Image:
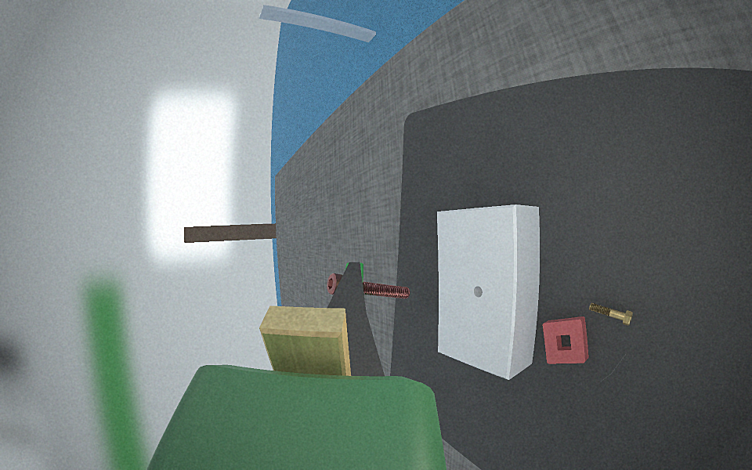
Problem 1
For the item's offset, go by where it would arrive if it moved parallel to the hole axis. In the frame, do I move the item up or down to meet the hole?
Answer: down
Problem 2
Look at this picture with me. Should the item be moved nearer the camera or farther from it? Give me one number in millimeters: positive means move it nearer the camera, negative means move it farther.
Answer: +11 mm
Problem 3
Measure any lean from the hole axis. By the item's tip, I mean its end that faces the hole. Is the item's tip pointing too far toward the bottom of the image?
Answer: Yes
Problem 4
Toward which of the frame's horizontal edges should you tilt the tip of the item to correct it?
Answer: Toward the top edge
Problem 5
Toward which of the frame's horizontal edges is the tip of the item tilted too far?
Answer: Toward the bottom edge
